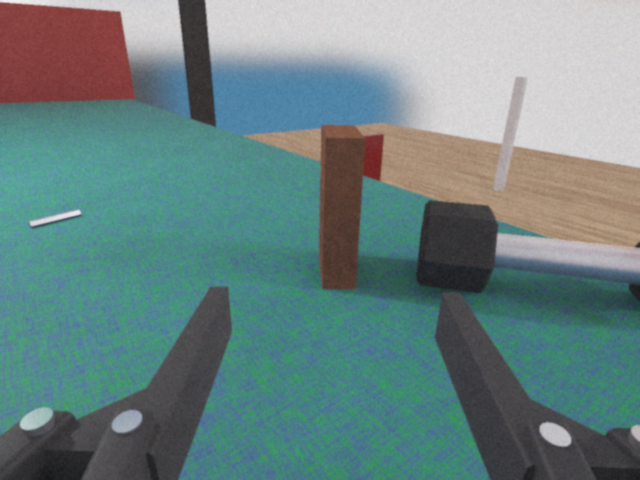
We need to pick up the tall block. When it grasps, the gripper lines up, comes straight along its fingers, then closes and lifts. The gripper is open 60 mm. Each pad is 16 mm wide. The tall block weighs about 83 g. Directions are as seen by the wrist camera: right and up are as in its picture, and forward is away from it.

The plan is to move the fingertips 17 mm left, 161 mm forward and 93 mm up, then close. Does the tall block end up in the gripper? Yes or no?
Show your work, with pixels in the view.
Open fingertips: (258, 134) and (344, 136)
Their height above the table: 99 mm
Way in: a finger hits the tall block at (347, 137).
Answer: No

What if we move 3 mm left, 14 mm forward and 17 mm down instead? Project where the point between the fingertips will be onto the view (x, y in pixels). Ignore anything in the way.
(323, 356)

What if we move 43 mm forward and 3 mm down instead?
(329, 300)

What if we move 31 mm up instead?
(333, 207)

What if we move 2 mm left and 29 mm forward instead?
(324, 298)

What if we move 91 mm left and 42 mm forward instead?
(100, 293)

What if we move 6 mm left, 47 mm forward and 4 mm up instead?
(316, 281)

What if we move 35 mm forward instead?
(330, 296)

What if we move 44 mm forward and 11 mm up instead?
(330, 264)
